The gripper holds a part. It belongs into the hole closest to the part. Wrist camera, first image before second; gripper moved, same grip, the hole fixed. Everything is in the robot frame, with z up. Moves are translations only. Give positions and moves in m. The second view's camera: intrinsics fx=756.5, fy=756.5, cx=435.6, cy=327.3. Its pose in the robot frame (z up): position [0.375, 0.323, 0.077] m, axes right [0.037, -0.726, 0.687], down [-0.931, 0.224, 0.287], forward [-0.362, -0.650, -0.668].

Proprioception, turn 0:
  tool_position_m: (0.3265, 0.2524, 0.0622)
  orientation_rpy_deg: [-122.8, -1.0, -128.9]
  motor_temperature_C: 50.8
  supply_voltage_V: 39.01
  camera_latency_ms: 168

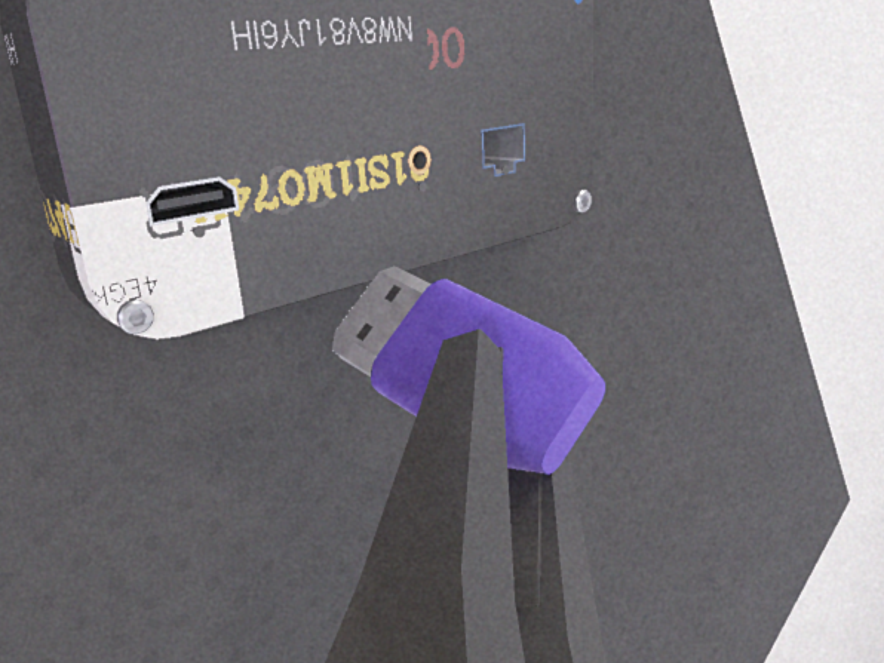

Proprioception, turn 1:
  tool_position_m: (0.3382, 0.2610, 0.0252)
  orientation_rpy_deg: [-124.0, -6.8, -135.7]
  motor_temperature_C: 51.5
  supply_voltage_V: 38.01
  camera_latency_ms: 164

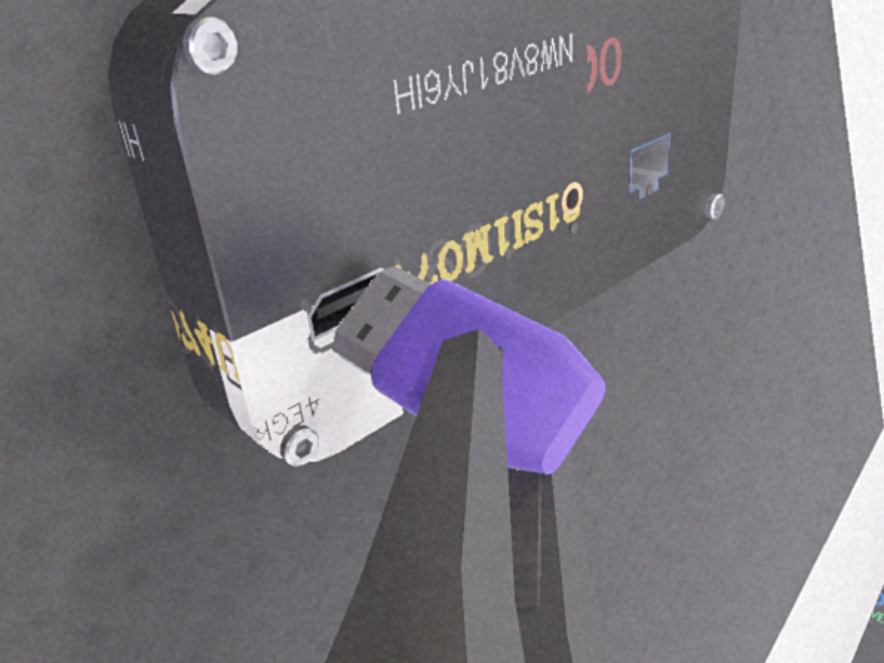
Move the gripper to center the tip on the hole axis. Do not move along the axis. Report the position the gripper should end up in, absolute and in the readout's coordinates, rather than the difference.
(0.3383, 0.2603, 0.0252)

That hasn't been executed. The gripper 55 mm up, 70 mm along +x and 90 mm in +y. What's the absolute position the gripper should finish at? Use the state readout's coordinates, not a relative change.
(0.4082, 0.3510, 0.0802)

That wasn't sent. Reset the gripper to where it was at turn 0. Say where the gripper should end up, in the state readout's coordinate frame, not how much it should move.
(0.3265, 0.2524, 0.0622)
